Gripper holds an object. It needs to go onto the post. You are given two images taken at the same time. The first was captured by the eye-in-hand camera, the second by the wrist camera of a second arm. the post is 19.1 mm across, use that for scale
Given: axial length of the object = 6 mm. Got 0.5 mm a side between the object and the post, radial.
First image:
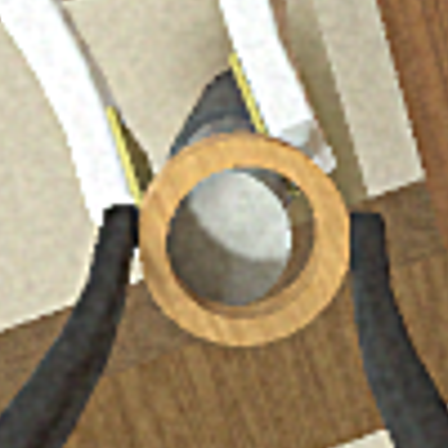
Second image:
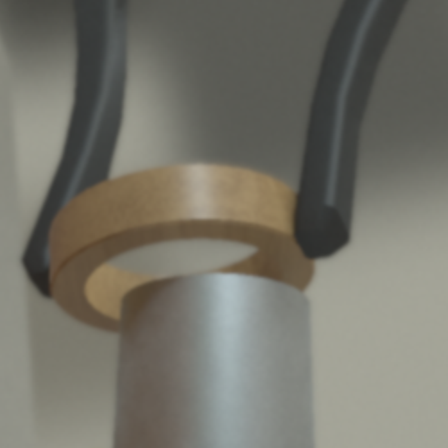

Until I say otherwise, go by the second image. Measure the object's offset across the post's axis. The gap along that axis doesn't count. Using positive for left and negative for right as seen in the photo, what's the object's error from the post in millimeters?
+3.2 mm
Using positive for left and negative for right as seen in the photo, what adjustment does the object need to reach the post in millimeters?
-3.2 mm
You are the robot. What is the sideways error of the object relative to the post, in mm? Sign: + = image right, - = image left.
-3.2 mm
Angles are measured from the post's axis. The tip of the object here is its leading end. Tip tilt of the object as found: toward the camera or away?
As found, the tip is tilted 5.7° toward the camera.
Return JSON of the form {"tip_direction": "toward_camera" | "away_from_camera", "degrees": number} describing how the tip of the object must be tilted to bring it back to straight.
{"tip_direction": "away_from_camera", "degrees": 5.7}
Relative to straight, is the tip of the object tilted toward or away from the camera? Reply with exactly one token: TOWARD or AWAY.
TOWARD
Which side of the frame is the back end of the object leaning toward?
Left
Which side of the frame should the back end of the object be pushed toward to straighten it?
Right
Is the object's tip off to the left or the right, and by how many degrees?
The right, 6.1°
